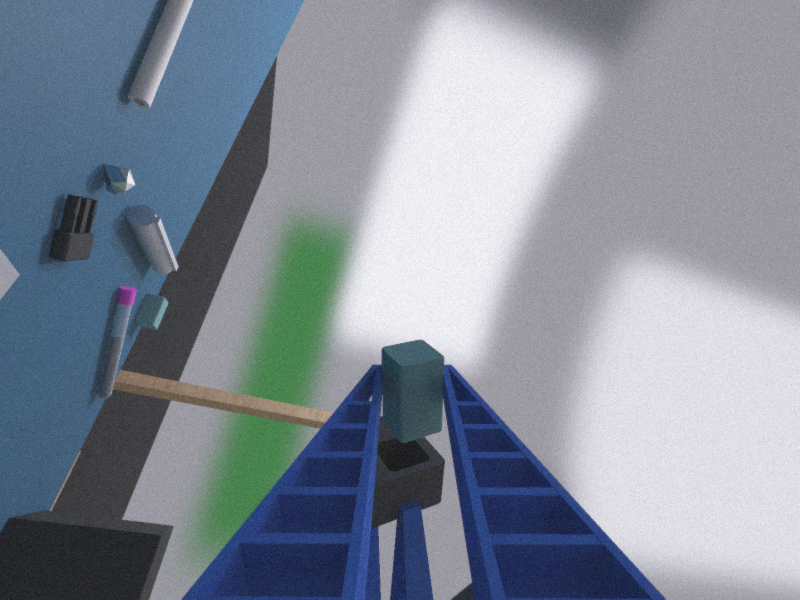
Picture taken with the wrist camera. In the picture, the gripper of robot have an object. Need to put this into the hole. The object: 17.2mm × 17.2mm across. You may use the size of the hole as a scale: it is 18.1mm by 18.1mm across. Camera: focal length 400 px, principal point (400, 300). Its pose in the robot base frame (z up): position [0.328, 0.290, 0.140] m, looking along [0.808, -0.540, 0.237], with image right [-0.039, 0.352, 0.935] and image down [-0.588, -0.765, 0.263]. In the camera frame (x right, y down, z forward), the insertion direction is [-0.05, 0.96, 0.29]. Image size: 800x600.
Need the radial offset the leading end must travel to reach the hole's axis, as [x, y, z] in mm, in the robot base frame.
[8.7, -3.6, -1.5]
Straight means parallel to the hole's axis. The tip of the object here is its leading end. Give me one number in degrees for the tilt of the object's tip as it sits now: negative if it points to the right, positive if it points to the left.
-3°
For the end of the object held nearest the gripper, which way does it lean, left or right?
left
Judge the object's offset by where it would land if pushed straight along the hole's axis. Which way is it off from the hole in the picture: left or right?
Right
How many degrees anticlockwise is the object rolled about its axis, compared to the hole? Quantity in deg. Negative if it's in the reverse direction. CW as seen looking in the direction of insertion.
-2
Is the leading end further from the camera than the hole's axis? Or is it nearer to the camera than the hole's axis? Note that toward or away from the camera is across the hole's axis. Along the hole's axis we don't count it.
Nearer
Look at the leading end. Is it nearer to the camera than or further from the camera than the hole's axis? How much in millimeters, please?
Nearer, 8.9 mm
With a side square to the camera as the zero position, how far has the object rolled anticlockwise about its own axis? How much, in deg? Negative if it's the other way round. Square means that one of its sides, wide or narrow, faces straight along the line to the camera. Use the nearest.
27
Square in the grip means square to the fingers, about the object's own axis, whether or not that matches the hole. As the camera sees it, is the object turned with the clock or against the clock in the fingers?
against
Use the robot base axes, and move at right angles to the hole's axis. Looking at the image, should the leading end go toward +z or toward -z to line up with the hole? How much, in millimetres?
-z, 1.5 mm
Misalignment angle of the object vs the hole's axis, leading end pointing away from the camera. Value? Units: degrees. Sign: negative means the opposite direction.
2
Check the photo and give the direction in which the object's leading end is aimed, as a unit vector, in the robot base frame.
[-0.30, -0.89, 0.33]
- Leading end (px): (411, 424)
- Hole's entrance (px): (401, 451)
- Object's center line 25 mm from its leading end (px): (412, 363)
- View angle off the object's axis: 54°
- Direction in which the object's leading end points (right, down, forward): [0.00, 0.95, 0.31]
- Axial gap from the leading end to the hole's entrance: 19.0 mm
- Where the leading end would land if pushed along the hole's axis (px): (408, 467)
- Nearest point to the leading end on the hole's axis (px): (403, 410)
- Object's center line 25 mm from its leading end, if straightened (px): (415, 362)
